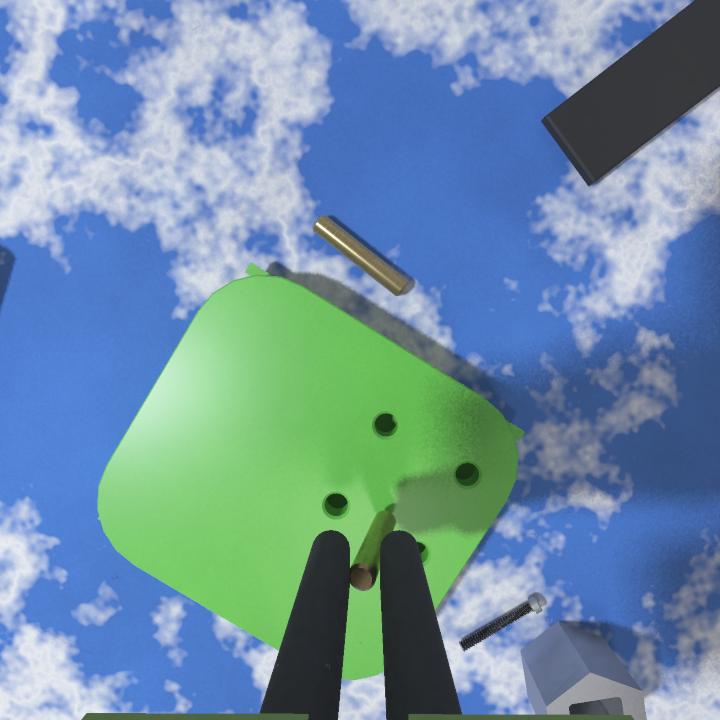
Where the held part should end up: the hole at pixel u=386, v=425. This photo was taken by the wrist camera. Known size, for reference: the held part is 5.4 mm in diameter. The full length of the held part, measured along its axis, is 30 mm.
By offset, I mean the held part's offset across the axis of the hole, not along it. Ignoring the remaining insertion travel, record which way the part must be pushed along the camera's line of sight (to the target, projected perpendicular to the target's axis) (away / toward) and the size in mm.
Toward, 22.6 mm
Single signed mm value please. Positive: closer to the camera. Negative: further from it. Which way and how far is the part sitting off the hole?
-22.6
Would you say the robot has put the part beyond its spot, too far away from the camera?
Yes
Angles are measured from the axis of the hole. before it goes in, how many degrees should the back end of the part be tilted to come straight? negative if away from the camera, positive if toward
-2°
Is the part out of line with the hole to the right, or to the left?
left
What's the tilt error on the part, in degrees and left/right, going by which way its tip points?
10° right
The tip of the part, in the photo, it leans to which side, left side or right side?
right
